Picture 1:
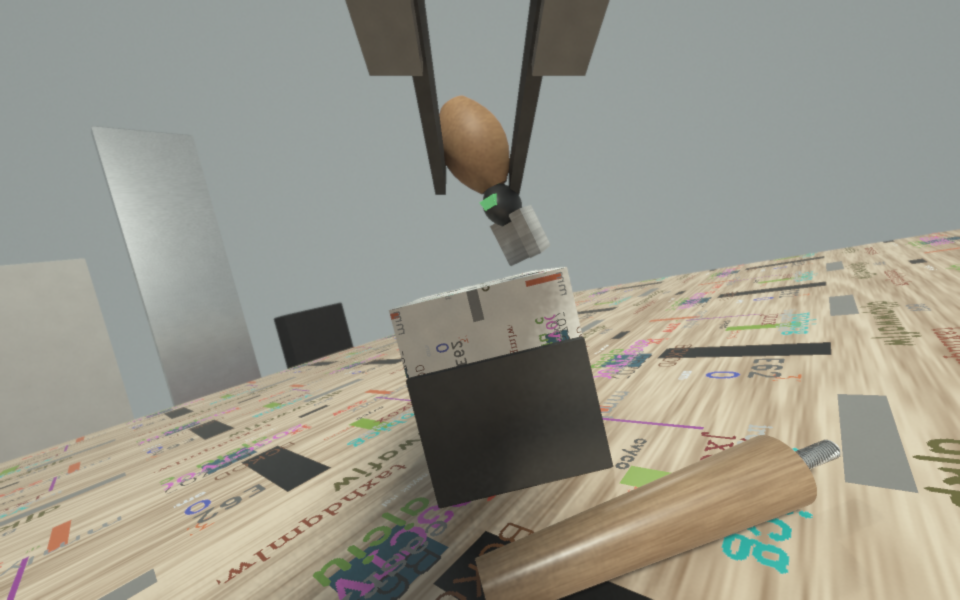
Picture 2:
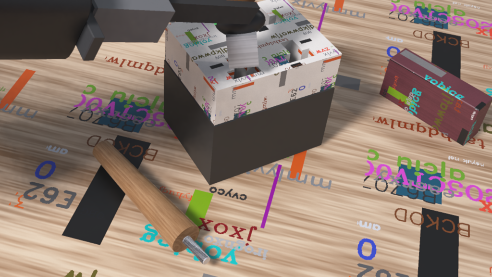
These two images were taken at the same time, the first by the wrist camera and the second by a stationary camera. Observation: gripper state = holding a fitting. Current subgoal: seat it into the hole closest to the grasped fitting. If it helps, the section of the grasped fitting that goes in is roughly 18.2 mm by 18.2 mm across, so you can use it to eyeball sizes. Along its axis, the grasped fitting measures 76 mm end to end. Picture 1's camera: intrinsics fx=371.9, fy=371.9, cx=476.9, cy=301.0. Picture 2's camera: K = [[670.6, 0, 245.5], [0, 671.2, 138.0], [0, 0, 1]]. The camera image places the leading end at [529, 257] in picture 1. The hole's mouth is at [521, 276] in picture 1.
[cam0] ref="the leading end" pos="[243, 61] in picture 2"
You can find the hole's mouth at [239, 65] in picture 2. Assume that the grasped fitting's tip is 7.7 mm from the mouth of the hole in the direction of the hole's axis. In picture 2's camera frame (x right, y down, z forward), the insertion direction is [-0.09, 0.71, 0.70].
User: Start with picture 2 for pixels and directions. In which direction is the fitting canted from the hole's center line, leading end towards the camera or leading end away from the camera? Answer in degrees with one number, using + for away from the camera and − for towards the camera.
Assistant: -10

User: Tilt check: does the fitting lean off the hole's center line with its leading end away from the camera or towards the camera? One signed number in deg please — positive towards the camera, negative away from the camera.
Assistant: 10

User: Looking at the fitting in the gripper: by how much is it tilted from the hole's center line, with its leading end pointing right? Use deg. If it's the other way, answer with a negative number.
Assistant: 10

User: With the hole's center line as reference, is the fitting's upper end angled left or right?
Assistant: Left

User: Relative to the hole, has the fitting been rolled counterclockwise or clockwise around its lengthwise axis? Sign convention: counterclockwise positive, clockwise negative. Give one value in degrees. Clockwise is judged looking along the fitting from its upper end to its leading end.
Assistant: -28

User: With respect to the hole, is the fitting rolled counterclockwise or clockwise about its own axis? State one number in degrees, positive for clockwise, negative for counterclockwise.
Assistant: 28

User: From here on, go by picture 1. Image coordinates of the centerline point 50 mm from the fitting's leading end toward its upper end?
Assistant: [479, 157]

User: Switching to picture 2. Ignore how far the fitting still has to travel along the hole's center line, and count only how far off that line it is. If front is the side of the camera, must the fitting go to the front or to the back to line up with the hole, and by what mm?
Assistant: To the back, 4.8 mm.

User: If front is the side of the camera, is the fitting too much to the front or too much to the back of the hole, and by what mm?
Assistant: Too much to the front, 4.8 mm.

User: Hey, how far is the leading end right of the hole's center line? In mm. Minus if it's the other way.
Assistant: 2.2

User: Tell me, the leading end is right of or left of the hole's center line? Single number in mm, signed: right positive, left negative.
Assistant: 2.2

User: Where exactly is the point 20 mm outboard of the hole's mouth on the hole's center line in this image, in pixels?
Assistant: [242, 39]

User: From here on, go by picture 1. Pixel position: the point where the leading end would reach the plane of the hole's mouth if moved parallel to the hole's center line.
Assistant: [532, 273]

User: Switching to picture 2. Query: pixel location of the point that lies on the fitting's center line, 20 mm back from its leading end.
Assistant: [240, 31]

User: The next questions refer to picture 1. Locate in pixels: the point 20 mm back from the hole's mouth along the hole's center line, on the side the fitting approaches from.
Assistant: [511, 234]

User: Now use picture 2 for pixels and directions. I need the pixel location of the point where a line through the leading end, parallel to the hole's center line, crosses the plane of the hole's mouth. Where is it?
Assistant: [242, 70]

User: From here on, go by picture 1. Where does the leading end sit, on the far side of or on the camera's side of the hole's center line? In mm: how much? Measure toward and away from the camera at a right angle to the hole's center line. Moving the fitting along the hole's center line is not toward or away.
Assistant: 0.0 mm
